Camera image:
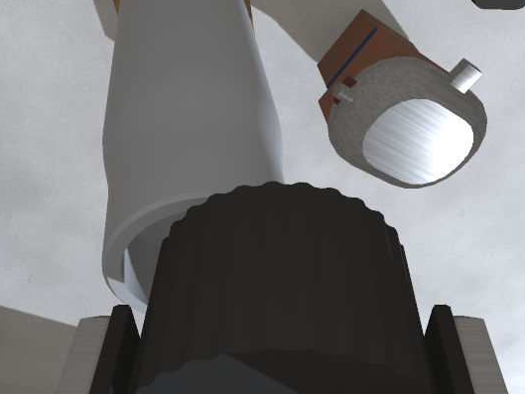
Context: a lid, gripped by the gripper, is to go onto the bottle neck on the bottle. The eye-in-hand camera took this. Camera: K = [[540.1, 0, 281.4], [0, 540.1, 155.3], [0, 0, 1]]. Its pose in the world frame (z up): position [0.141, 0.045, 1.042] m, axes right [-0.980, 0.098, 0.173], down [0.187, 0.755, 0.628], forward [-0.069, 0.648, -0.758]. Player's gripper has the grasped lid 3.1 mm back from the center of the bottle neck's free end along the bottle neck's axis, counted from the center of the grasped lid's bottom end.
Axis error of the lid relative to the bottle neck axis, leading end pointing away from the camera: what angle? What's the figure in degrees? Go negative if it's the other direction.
1

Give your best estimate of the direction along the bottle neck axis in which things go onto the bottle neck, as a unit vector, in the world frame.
[0.00, 0.00, -1.00]

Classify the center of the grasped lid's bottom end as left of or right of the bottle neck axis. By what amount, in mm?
10.4 mm right

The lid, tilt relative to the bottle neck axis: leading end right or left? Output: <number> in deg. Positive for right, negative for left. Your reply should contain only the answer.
10

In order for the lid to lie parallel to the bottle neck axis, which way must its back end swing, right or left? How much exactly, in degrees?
10° right

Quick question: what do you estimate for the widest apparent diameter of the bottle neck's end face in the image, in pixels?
192

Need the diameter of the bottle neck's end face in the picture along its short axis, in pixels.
123

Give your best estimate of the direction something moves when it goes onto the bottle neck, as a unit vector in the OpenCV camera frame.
[-0.17, -0.63, 0.76]

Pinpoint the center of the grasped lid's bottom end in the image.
(282, 271)

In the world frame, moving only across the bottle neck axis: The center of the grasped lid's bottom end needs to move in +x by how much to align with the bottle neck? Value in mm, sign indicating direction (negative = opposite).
10.4

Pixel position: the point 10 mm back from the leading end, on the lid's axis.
(282, 336)

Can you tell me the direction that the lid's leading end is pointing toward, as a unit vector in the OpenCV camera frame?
[0.00, -0.64, 0.77]

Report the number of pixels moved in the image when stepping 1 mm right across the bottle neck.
7.2

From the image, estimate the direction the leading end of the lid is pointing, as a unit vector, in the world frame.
[-0.17, 0.02, -0.98]

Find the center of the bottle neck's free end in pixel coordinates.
(204, 266)

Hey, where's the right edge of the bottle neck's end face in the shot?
(297, 250)

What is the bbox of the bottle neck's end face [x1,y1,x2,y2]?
[106, 197, 297, 322]

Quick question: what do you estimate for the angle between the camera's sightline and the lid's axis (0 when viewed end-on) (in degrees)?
52

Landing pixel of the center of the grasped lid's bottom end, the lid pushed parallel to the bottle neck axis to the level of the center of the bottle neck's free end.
(278, 254)
